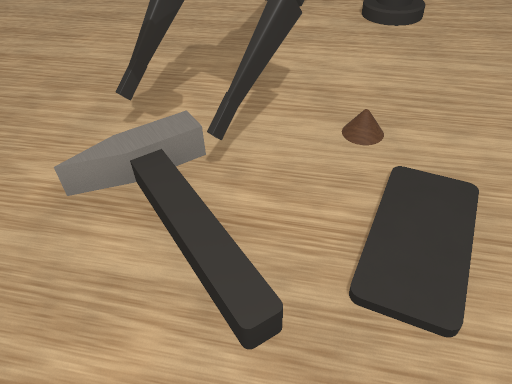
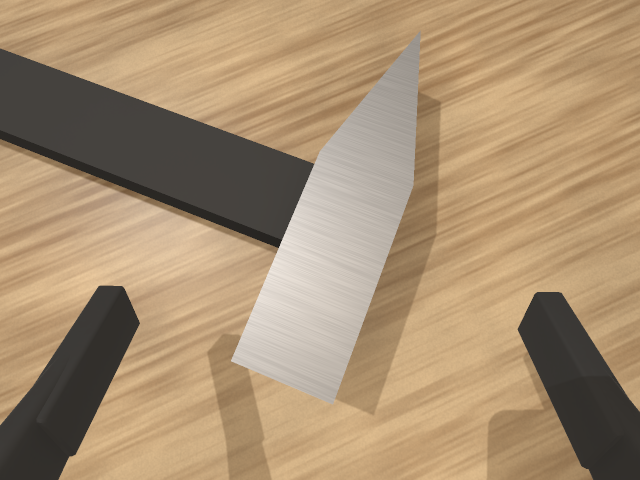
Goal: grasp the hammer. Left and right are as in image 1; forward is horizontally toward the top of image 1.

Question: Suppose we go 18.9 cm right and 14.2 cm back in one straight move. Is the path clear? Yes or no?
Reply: Yes
